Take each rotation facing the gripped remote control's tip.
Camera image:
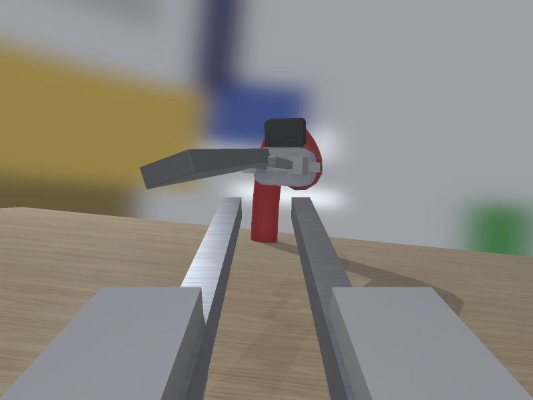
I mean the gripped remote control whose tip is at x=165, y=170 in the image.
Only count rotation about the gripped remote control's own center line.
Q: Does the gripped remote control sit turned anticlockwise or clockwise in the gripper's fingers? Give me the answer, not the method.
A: Anticlockwise
